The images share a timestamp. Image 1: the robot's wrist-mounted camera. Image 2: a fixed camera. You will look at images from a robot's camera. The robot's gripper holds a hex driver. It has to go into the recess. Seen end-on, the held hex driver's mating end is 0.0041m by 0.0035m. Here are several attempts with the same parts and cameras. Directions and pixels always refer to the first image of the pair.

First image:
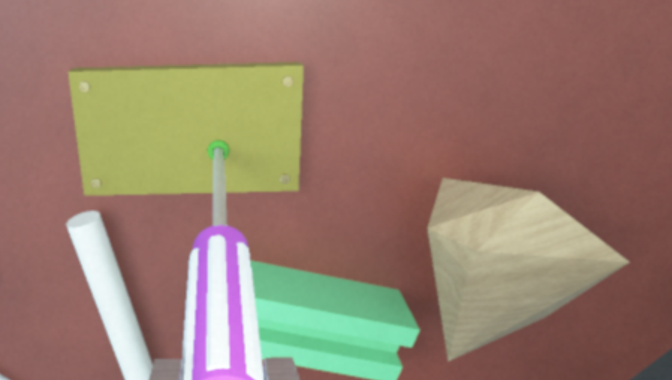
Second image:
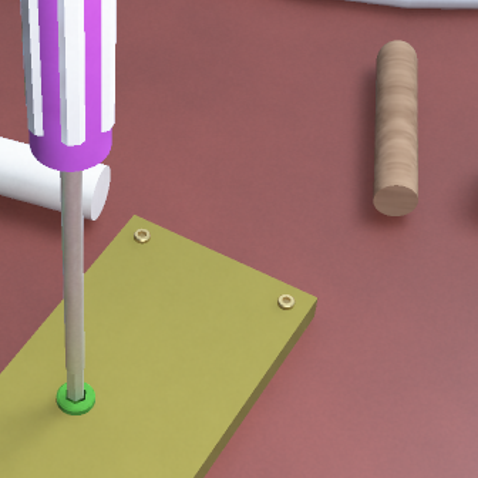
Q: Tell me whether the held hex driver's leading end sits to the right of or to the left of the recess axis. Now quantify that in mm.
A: 0.0 mm

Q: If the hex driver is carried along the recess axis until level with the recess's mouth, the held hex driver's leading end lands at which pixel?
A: [218, 151]

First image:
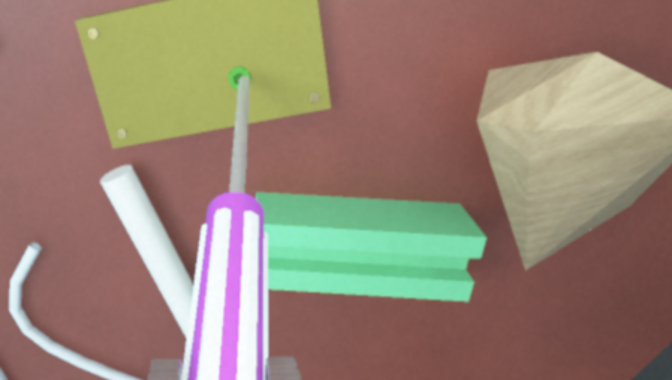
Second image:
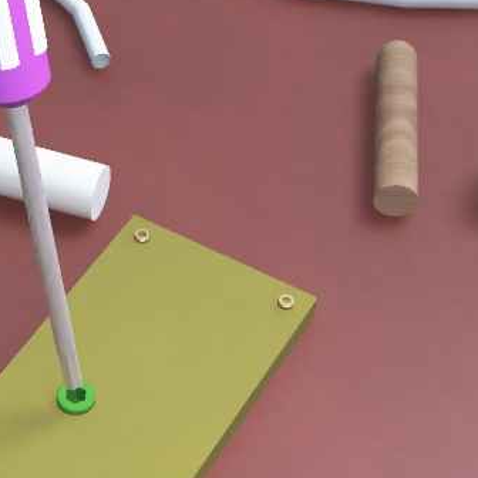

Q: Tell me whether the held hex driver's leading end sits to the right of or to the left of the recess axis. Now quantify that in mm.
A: 1.7 mm right

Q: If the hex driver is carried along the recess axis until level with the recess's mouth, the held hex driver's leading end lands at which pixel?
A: [244, 76]

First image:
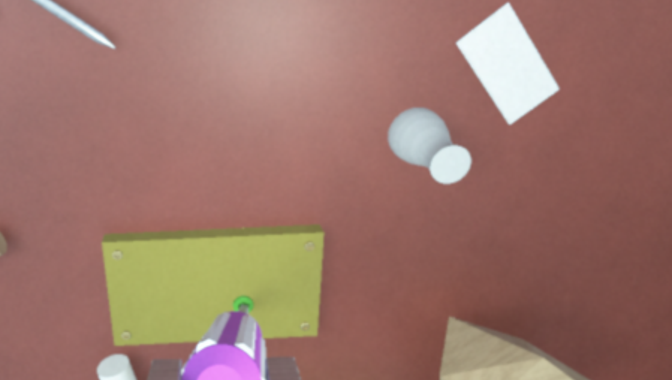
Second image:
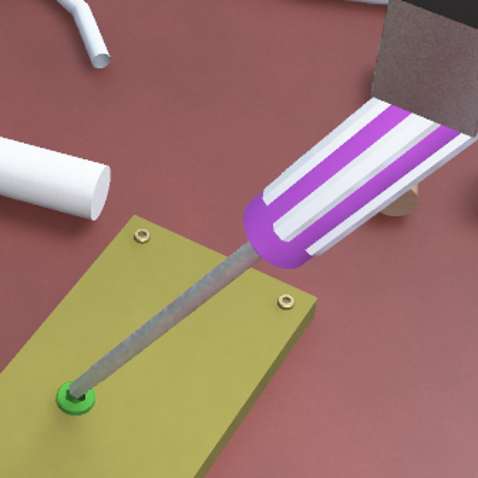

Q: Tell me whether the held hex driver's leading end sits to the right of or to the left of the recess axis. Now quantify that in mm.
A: 0.0 mm

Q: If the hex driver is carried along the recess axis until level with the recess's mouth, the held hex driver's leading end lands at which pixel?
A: [243, 306]
